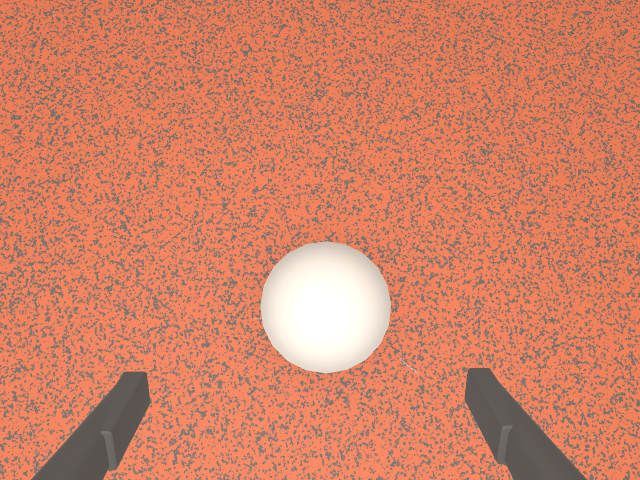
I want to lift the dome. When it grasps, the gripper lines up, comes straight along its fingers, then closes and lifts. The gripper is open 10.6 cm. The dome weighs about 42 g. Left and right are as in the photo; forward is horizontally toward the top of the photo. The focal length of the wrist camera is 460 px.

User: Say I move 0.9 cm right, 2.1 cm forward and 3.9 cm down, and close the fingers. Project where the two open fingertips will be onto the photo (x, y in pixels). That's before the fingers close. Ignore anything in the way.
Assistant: [205, 326] and [452, 324]

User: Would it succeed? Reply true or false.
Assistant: false
